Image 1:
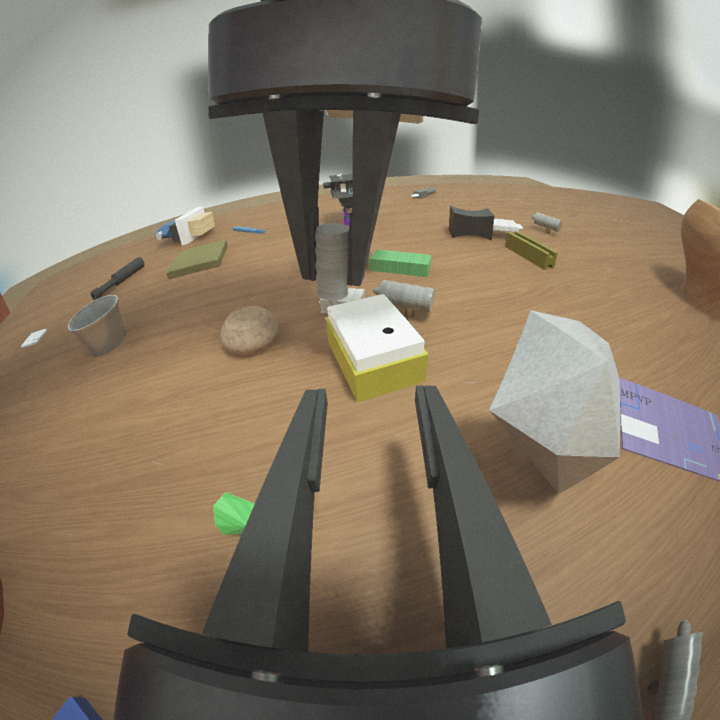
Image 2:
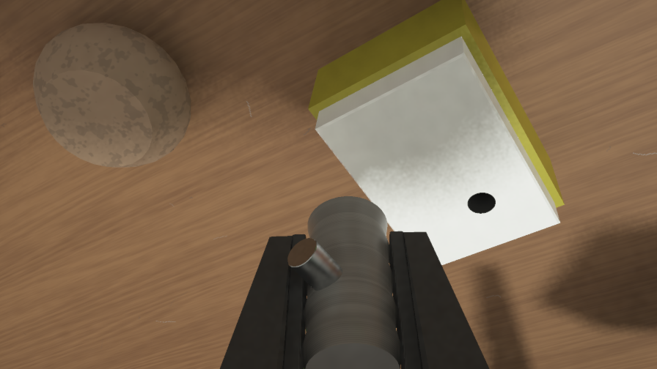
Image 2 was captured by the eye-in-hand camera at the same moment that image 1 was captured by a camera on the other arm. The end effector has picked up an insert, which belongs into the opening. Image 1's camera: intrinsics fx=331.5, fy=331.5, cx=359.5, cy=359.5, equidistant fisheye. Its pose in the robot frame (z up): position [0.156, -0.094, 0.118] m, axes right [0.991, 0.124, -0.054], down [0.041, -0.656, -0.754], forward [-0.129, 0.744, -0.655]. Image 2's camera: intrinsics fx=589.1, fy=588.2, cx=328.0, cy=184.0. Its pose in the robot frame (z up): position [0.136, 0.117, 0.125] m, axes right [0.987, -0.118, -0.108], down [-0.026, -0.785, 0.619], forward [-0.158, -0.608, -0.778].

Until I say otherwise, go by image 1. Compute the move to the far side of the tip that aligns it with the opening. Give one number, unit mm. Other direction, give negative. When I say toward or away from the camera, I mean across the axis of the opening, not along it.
-12.4

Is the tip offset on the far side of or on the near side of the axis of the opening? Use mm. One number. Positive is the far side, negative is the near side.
12.4

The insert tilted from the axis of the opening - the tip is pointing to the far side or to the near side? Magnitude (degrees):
1° to the far side

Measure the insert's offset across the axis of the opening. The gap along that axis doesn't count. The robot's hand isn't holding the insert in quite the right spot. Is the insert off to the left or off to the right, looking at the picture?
It's off to the left.

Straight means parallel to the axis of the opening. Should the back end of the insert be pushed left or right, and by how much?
Left, 6°

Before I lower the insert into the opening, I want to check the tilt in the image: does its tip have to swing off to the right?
Yes

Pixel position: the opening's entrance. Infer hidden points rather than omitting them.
(388, 330)

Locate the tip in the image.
(332, 303)

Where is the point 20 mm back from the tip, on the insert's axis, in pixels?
(332, 266)

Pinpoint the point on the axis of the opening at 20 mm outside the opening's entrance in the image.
(388, 294)

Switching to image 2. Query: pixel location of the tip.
(346, 206)

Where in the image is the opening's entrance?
(481, 203)

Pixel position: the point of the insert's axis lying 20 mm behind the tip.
(349, 280)

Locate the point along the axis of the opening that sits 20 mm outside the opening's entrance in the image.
(491, 271)

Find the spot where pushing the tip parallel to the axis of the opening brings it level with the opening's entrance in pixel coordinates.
(350, 176)

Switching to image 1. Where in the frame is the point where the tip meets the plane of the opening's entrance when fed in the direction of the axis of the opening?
(334, 319)

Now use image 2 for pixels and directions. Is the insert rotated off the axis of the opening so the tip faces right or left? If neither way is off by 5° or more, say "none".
Left

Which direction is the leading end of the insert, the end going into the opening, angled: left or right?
left

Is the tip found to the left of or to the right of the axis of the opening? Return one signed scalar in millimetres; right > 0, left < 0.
-27.7
